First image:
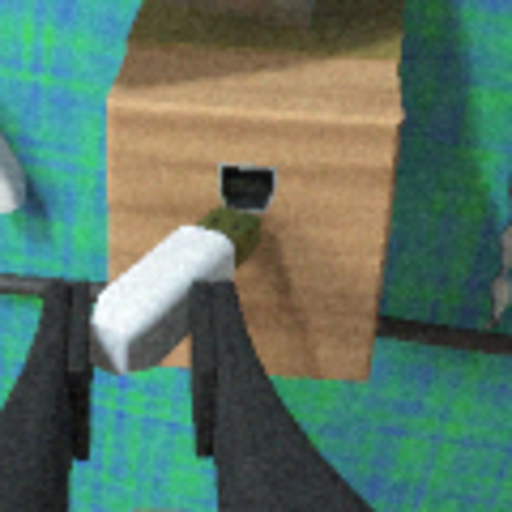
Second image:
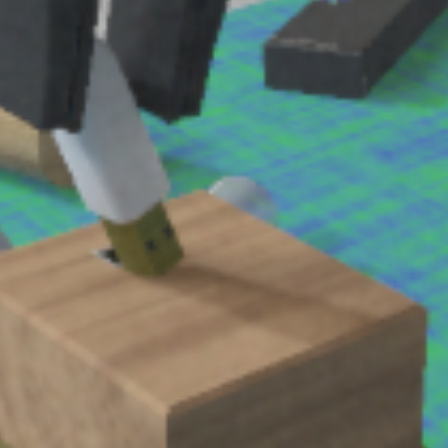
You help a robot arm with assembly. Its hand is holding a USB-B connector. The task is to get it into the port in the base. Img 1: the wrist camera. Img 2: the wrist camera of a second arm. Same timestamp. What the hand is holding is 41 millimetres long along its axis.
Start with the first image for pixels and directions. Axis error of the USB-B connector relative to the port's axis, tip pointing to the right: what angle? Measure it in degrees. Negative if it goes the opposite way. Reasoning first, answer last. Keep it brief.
Tip at (239, 230)
30 mm back along its center line: (147, 313)
If it were straight, that would be at (222, 339)
The difference has a component of 78.2 px to the left
At about 7.02 px/mm, that's 78.2 / 7.02 = 11.1 mm
Its rear end leans asin(11.1 / 30) = 22° that way, so its tip points to the right
=> 22

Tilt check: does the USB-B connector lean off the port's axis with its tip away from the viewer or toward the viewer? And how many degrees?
Away, 2°

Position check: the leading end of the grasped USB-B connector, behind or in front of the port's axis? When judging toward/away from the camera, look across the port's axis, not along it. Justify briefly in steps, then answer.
The first image: tip at (239, 230), port at (246, 188)
The second image: tip at (157, 261), port at (134, 254)
Let g be the gap along the axis, d the offset away from the first image's camera, and s the offset to the right in the first image
s ≈ -0.3 mm
In the first image it looks 6.9 mm out along the axis: 0.5 g + 0.87 d = 6.9
In the second image it looks -1.1 mm out along the axis: 0.9 g - 0.37 d + 0.22 s = -1.1
Solving: g = 1.7 mm, d = 6.9 mm
=> Behind
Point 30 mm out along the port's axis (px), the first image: (231, 293)
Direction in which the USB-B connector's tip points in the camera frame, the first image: [0.51, -0.23, 0.83]
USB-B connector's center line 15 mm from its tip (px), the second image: (122, 181)
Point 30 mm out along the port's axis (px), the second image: (133, 67)
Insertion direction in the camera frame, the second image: [-0.03, 0.95, 0.32]
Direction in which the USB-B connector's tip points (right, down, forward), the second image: [0.29, 0.82, 0.49]
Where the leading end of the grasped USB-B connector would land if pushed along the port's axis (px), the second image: (157, 272)
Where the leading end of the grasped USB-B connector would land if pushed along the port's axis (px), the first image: (239, 224)

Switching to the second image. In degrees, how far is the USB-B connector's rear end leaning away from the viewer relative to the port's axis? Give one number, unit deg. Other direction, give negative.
-10
